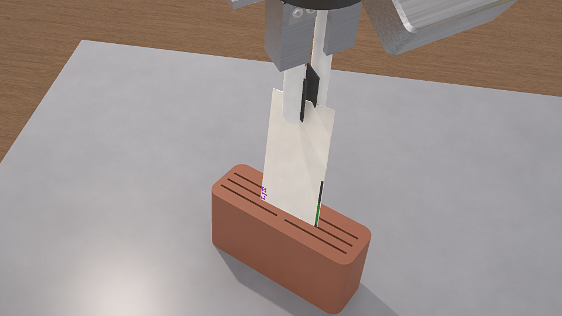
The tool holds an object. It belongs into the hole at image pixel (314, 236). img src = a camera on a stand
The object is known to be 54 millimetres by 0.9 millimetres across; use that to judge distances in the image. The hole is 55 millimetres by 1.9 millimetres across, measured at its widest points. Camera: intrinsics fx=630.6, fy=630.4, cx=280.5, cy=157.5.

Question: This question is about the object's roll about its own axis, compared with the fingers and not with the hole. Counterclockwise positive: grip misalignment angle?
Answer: +23°

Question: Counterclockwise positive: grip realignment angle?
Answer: -23°

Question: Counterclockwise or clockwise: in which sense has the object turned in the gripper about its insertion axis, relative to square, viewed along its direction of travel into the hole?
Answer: Counterclockwise

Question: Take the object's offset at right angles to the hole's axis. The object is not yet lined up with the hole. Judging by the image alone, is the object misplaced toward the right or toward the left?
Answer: Toward the left

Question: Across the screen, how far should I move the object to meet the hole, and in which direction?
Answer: 21.9 mm to the right

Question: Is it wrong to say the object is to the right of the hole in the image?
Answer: Yes

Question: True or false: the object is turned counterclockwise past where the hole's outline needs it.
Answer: False

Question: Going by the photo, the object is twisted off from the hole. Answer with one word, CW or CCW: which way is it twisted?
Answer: CW

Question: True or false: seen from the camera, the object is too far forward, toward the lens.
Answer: True

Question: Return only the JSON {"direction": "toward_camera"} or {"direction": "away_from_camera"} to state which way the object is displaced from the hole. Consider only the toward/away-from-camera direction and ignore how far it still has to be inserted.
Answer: {"direction": "toward_camera"}

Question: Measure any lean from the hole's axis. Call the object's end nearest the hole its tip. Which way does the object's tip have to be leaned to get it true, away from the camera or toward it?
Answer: Away

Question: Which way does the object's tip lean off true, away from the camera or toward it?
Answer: Toward

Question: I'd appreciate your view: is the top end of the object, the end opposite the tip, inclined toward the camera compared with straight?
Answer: No
